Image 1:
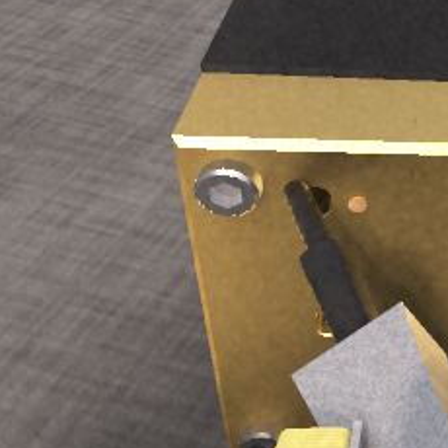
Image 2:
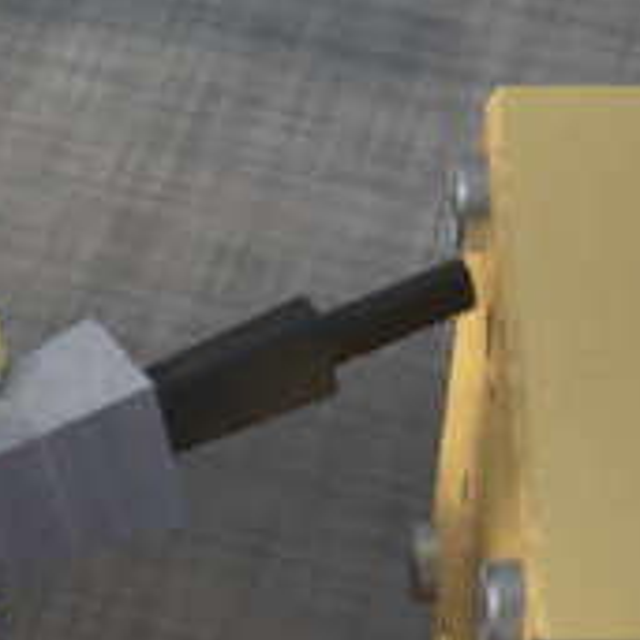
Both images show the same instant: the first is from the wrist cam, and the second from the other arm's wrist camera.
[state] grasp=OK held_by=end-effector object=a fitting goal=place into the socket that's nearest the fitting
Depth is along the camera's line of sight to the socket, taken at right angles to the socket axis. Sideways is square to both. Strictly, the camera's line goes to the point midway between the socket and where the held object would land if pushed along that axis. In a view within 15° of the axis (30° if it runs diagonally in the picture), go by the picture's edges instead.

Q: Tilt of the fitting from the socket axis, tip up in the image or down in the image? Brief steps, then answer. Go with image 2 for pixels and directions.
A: Tip at (466, 282)
30 mm back along its center line: (47, 459)
If it were straight, that would be at (4, 282)
The difference has a component of 173.6 px down in the image
At about 15.61 px/mm, that's 173.6 / 15.61 = 11.1 mm
Its back end leans asin(11.1 / 30) = 22° that way, so its tip points up in the image
So: Up
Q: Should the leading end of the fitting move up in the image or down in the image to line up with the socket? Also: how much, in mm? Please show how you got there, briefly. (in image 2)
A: Tip at (466, 282), socket at (489, 330)
Gap along the axis ≈ 1.6 mm
Pushed straight in, it lands at (491, 282)
Its miss has a component of 47.7 px up in the image
Scale that way ≈ 15.27 px/mm
Offset = 47.7 / 15.27 = 3.1 mm
So: 3.1 mm down
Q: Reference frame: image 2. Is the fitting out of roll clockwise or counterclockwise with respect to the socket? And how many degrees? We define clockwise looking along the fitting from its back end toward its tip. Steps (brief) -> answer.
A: Across its tip, its midline runs from (462, 258) to (471, 307)
Matched to the socket, that would run from (468, 264) to (465, 300)
So it's rolled about 24° counterclockwise
So: 24° counterclockwise
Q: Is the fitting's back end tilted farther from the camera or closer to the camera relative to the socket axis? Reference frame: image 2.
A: Closer
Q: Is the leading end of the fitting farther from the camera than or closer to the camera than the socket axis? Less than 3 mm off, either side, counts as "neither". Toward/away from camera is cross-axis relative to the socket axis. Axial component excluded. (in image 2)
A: neither
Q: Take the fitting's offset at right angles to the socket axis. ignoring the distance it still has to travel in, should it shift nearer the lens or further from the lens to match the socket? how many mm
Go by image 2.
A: further from the lens, 1.3 mm
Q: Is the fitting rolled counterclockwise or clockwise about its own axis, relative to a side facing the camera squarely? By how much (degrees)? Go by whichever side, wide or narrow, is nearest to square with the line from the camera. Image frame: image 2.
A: Can't tell exactly from this view: probably between 37° clockwise and 6° clockwise. I'd look again from closer, or from another side.
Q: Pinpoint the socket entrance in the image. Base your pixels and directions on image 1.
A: (317, 202)
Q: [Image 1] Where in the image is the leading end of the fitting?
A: (297, 191)
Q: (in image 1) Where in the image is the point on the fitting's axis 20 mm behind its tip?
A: (359, 334)
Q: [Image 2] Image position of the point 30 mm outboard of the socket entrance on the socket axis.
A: (30, 330)
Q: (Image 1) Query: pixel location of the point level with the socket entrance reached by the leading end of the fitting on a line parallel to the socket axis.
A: (300, 181)
